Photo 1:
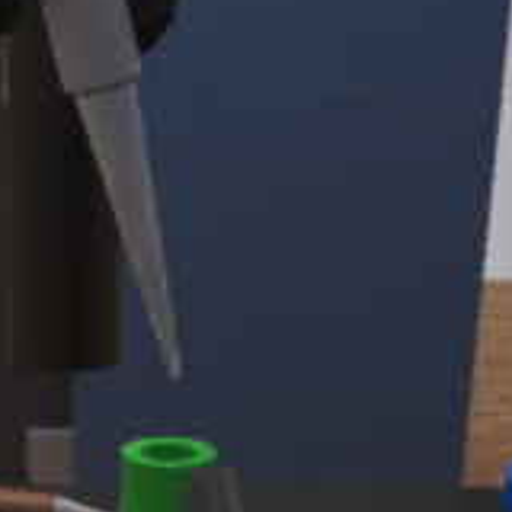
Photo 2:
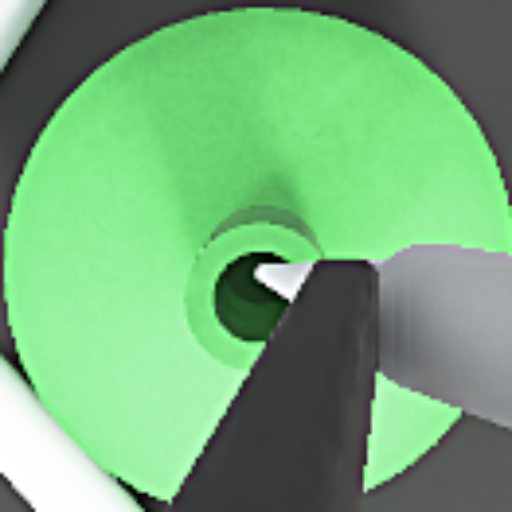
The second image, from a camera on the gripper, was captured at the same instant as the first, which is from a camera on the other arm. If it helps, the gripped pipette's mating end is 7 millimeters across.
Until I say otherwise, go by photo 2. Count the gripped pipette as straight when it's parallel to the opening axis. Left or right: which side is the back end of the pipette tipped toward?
Right
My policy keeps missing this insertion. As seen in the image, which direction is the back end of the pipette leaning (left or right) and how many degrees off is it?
Right, 16 degrees
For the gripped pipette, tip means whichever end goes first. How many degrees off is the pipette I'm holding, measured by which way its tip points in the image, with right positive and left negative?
-16°
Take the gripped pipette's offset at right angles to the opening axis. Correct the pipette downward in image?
Yes
